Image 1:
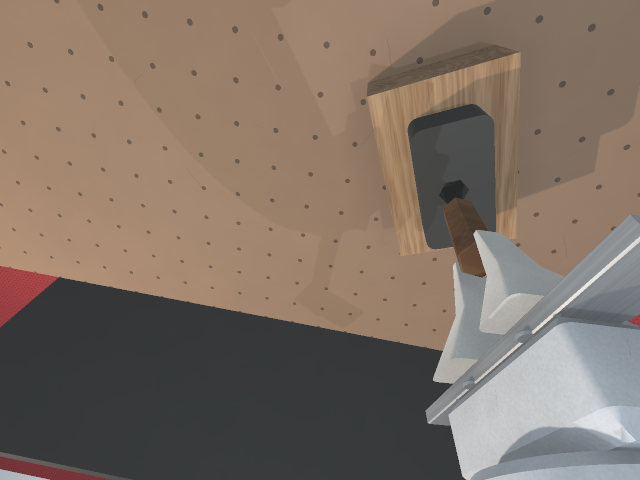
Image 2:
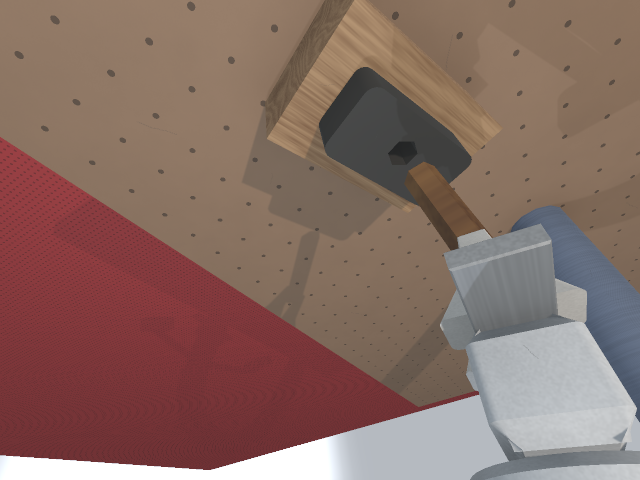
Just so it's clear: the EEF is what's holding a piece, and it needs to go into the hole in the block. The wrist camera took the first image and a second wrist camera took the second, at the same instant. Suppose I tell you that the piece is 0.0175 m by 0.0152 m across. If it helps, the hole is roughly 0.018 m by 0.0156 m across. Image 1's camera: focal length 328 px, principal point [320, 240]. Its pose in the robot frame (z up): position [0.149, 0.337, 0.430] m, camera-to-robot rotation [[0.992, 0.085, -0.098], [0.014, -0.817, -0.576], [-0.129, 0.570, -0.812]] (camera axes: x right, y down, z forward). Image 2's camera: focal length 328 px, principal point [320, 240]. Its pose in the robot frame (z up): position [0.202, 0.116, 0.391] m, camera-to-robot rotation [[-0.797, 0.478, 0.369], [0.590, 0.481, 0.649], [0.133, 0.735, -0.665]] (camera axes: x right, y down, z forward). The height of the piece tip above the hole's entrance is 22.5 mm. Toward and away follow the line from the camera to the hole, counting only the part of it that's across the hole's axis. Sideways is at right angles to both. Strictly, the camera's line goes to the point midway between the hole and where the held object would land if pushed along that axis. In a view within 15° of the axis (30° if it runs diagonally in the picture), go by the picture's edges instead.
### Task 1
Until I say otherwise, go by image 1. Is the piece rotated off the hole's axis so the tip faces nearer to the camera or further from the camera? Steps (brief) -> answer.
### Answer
If it were straight, the piece would be seen about 33° from end-on
It's seen about 22° from end-on
Its rear end leans 33 - 22 = 11° nearer to the camera, so its tip points further from the camera
=> further
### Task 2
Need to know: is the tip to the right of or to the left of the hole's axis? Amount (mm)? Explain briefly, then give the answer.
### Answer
Tip at [457, 211], hole at [453, 192]
Gap along the axis ≈ 22.5 mm
Pushed straight in, it lands at [450, 193]
Its miss has a component of 3.5 px to the left
Scale that way ≈ 1.72 px/mm
Offset = 3.5 / 1.72 = 2.0 mm
=> 2.0 mm left
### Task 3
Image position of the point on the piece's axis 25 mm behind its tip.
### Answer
[465, 227]
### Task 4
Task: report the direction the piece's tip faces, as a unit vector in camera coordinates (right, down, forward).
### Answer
[0.22, -0.42, 0.88]
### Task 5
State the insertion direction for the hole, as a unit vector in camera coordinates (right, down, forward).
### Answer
[0.13, -0.57, 0.81]
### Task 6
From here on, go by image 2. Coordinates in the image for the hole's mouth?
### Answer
[402, 153]
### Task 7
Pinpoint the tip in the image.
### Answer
[418, 174]
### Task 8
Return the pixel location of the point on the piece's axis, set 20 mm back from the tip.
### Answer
[437, 200]
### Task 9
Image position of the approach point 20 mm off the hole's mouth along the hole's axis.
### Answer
[414, 174]
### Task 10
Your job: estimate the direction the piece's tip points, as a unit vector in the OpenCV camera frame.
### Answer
[-0.31, -0.75, 0.58]
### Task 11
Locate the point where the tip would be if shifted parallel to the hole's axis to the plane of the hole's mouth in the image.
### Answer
[405, 150]
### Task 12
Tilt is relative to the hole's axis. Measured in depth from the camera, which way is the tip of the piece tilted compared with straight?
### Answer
Toward the camera
